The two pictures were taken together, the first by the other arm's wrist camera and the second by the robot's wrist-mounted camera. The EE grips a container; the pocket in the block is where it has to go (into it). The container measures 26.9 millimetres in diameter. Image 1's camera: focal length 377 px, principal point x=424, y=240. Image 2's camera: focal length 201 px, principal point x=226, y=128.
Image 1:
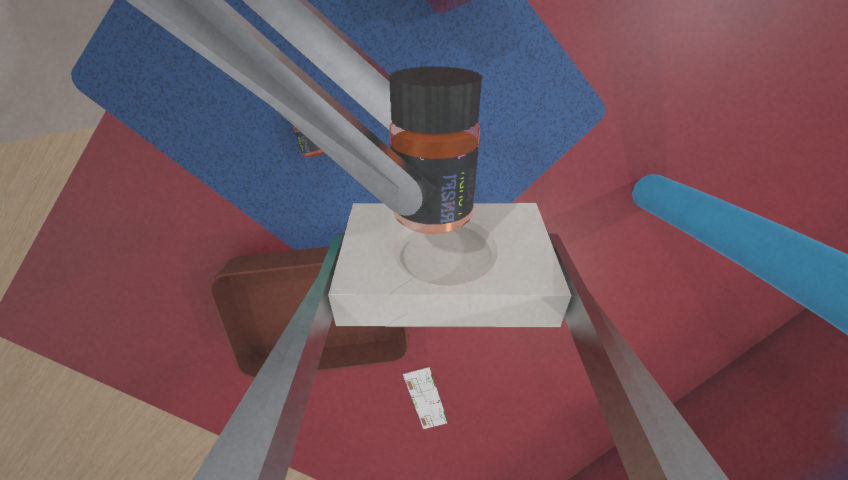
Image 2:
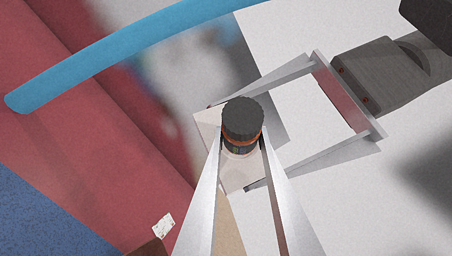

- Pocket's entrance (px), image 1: x=445, y=247
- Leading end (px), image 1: x=432, y=215
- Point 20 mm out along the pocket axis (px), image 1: x=446, y=201
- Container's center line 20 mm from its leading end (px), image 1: x=433, y=161
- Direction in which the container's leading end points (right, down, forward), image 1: [0.00, 0.82, 0.57]
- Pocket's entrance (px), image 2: x=238, y=139
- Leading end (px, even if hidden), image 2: x=240, y=140
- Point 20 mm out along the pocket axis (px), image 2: x=241, y=130
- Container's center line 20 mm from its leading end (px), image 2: x=241, y=130
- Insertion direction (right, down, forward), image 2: [-0.05, 0.41, 0.91]
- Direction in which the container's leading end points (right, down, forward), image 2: [0.03, 0.39, 0.92]
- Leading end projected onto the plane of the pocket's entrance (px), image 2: x=238, y=145
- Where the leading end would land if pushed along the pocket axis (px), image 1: x=432, y=242
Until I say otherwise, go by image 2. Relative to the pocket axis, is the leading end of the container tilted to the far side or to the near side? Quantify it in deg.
2.9° to the far side
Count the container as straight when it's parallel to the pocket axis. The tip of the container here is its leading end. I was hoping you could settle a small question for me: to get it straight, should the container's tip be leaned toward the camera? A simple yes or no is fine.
Yes
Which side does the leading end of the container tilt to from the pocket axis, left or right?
Right
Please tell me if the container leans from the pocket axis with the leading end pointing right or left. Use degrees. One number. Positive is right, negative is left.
+4.0
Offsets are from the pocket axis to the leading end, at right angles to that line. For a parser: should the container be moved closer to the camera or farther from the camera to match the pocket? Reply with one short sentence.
It should be moved farther from the camera.
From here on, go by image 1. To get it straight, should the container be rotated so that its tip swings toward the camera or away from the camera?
Away from the camera
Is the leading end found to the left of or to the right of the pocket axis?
Left
